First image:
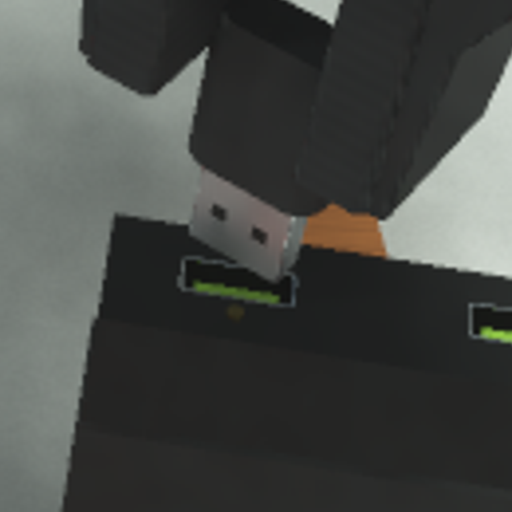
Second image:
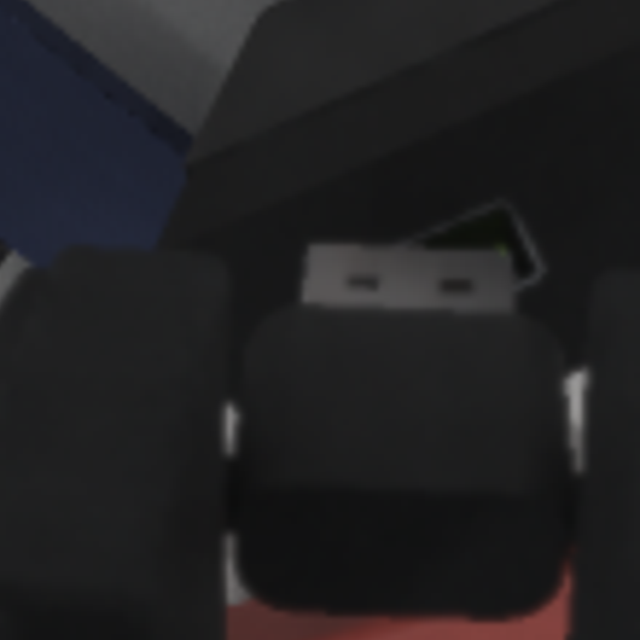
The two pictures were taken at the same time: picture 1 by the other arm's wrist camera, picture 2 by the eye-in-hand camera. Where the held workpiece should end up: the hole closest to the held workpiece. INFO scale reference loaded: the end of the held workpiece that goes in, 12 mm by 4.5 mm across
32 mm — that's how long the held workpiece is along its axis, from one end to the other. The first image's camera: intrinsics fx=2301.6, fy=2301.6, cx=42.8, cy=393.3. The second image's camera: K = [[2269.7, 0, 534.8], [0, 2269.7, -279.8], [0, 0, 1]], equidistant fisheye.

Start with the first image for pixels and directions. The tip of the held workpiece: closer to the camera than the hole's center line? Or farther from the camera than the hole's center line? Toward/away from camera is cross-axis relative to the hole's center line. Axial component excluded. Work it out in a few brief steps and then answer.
The first image: tip at (241, 248), hole at (238, 282)
The second image: tip at (409, 281), hole at (429, 278)
Let g be the gap along the axis, d the offset away from the first image's camera, and s the offset to the right in the first image
s ≈ -0.5 mm
In the first image it looks 3.7 mm out along the axis: 0.74 g + 0.67 d = 3.7
In the second image it looks 0.3 mm out along the axis: 0.35 g - 0.82 d - 0.44 s = 0.3
Solving: g = 3.7 mm, d = 1.5 mm
=> farther

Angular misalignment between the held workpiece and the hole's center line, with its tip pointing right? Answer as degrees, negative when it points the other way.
-1

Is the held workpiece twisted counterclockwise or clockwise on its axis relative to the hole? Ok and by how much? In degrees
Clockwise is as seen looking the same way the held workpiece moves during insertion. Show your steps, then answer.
Across its tip, its midline runs from (196, 223) to (285, 274)
Matched to the hole, that would run from (188, 239) to (293, 257)
So it's rolled about 28° clockwise
=> 28° clockwise

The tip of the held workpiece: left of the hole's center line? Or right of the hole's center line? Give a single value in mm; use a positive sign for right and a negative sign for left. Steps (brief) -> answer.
Tip at (241, 248), hole at (238, 282)
Gap along the axis ≈ 3.7 mm
Pushed straight in, it lands at (235, 272)
Its miss has a component of 4.6 px left
Scale that way ≈ 8.83 px/mm
Offset = 4.6 / 8.83 = 0.5 mm
=> -0.5

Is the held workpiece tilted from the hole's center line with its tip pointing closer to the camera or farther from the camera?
farther

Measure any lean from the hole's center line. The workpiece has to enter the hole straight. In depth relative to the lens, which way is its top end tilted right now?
Toward the lens

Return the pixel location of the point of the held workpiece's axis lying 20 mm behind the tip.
(273, 118)

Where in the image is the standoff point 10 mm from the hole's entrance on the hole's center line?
(252, 216)

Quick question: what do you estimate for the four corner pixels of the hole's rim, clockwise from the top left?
(185, 258), (293, 276), (291, 306), (181, 288)

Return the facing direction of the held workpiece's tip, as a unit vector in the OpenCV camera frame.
[-0.11, 0.64, 0.76]

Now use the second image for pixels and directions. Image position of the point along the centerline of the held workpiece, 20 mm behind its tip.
(403, 435)

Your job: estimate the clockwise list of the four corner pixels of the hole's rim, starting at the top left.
(319, 282), (504, 203), (540, 273), (355, 351)

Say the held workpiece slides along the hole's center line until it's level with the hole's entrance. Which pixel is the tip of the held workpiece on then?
(412, 259)

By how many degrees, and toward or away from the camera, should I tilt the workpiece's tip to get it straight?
3 degrees, away from the camera.

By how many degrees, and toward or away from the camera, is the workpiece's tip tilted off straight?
3 degrees, toward the camera.
